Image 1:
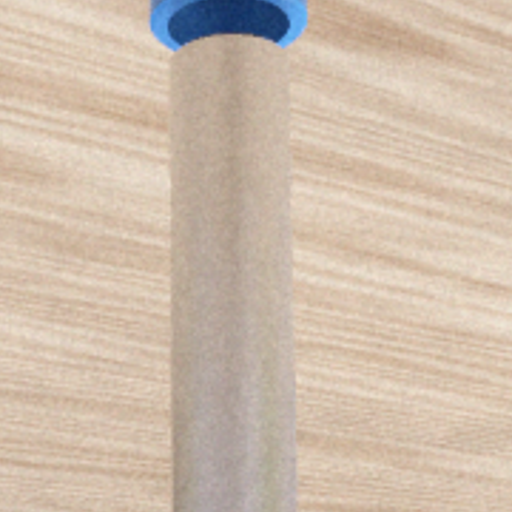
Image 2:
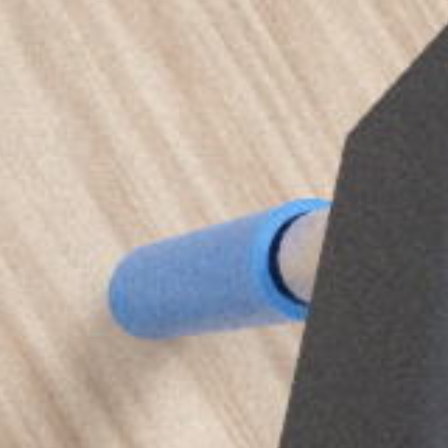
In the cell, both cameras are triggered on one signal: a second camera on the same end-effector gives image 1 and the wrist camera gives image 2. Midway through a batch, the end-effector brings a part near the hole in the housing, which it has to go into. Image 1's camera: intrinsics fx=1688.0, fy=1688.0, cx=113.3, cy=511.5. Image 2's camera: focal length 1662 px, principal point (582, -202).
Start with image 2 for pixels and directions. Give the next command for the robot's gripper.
It's lined up and straight, so push it straight in.
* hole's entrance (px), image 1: (228, 26)
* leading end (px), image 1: (229, 58)
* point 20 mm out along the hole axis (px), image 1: (231, 233)
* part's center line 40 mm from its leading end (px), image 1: (234, 487)
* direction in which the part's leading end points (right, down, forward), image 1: [0.00, -0.98, 0.21]
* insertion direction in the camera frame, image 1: [0.00, -0.98, 0.21]
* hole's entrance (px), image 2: (311, 258)
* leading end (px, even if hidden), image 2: (320, 257)
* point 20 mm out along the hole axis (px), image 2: (375, 245)
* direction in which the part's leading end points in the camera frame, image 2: [-0.49, 0.30, 0.82]
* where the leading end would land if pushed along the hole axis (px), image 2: (310, 259)
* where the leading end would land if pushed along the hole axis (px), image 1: (228, 26)
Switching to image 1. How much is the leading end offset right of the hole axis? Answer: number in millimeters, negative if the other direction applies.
0.0
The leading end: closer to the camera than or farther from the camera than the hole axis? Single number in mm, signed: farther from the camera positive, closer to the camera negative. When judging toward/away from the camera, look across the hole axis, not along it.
-0.1
